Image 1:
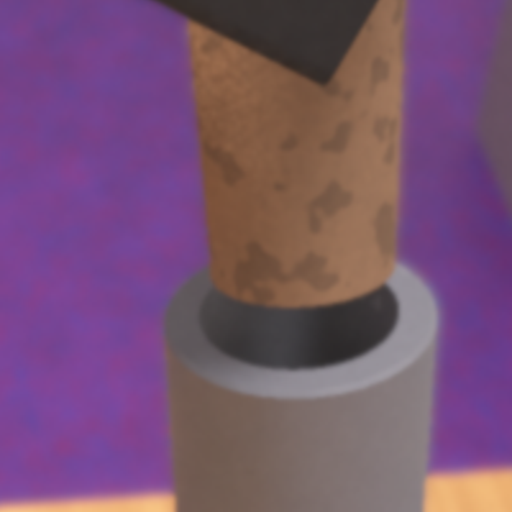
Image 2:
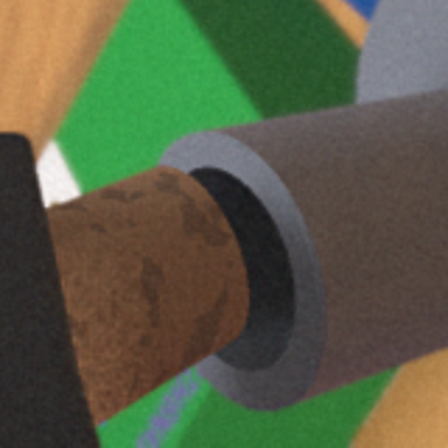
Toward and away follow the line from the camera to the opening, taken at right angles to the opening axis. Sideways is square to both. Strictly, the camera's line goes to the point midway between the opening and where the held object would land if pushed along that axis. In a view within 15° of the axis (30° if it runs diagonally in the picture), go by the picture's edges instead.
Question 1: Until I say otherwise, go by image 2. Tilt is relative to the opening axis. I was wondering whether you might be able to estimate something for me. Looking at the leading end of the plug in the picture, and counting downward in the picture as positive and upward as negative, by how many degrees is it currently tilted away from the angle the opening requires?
-8°
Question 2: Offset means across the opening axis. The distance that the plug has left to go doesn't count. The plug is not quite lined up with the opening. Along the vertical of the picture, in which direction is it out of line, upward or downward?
Upward
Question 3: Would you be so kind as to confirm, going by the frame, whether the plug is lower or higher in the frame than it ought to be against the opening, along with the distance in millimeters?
Higher, 1.6 mm
